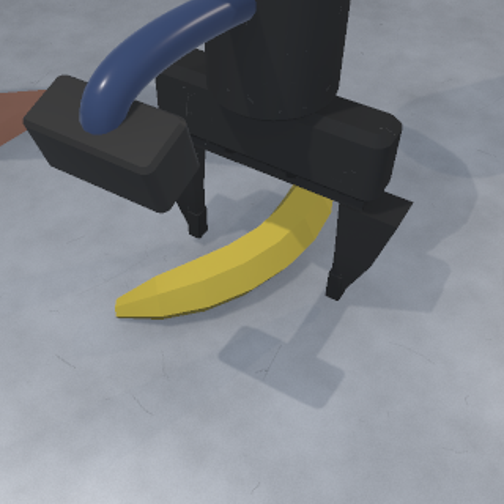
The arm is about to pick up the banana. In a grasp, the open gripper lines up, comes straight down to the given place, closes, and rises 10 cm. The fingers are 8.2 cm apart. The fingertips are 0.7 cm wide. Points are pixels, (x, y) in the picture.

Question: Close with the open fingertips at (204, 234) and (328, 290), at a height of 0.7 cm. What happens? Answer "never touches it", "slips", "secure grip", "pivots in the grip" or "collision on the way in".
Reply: secure grip
